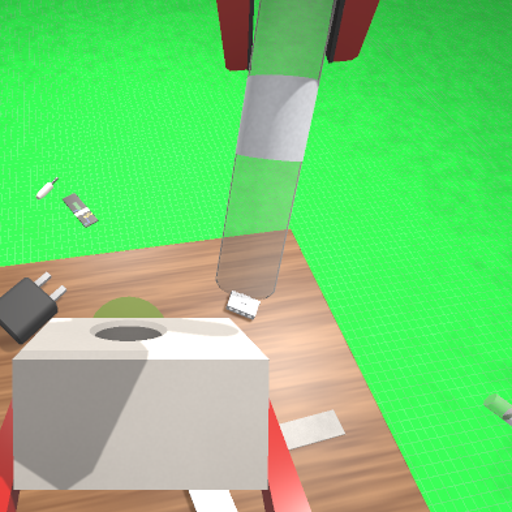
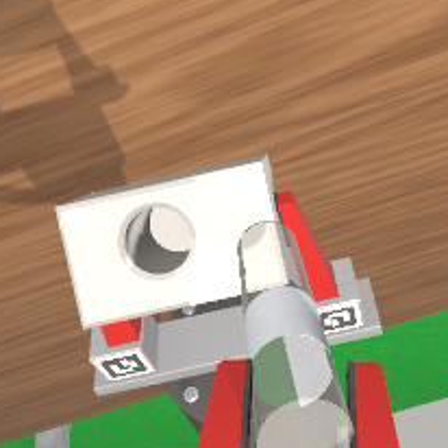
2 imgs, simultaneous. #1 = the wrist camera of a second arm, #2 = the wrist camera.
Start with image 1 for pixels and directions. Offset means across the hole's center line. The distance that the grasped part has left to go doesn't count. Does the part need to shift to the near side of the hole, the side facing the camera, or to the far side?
far

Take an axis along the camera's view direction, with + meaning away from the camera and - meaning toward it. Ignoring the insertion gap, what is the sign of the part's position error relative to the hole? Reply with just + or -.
-

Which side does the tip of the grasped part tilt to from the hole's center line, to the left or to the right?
left

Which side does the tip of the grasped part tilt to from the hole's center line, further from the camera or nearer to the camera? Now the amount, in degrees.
15° further

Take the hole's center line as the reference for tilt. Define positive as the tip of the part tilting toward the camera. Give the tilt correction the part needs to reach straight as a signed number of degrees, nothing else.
15
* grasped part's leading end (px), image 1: (244, 287)
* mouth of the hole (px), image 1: (128, 329)
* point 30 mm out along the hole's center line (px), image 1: (128, 207)
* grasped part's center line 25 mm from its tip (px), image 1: (263, 180)
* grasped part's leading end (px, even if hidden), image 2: (266, 246)
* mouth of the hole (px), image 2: (156, 241)
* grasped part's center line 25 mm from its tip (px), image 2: (278, 305)
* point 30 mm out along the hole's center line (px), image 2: (122, 272)
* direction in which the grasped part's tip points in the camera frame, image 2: [-0.14, -0.26, 0.96]
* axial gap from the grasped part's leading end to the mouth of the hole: 11.1 mm
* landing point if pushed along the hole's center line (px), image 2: (269, 237)
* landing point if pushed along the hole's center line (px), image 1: (243, 335)
